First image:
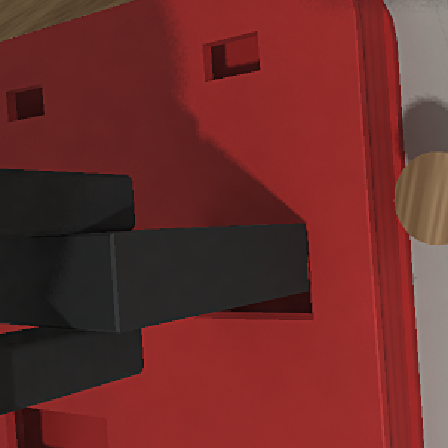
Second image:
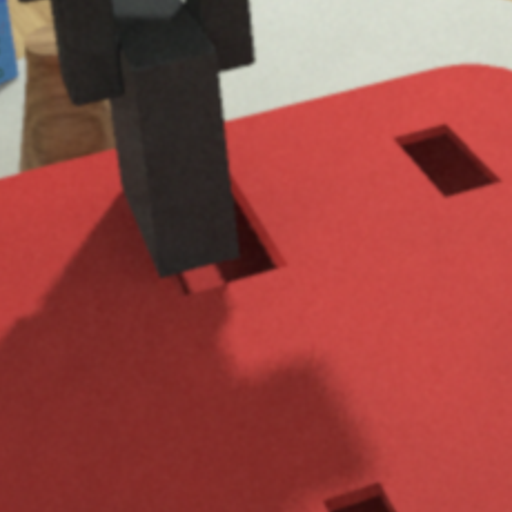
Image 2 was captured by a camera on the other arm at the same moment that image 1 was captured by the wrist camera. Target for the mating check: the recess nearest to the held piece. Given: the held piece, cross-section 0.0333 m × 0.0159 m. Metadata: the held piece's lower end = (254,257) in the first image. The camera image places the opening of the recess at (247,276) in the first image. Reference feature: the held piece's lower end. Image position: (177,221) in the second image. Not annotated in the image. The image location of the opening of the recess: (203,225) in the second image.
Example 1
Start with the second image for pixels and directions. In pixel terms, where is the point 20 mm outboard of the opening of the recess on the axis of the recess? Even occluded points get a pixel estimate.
(194,138)
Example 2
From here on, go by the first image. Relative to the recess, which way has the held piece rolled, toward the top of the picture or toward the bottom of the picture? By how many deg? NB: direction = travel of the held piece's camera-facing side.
1° down
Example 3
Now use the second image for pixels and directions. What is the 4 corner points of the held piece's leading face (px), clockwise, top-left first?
(123,188), (191,170), (236,258), (161,278)
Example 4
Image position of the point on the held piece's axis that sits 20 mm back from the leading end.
(166,136)
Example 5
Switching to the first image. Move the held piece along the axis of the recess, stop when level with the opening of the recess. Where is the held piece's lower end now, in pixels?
(255,257)
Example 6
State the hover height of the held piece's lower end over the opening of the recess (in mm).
0
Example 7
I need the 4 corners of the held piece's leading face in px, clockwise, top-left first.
(204,228), (305,224), (308,289), (207,286)
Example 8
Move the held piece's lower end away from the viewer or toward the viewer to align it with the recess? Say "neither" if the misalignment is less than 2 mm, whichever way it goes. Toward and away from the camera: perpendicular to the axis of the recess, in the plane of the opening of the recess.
away
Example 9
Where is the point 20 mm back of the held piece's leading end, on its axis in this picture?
(182,265)
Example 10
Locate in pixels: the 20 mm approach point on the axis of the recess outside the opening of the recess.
(176,288)
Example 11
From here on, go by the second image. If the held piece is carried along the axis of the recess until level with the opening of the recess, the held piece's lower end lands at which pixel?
(177,223)
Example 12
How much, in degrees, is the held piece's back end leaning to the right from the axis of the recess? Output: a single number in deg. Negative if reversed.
0
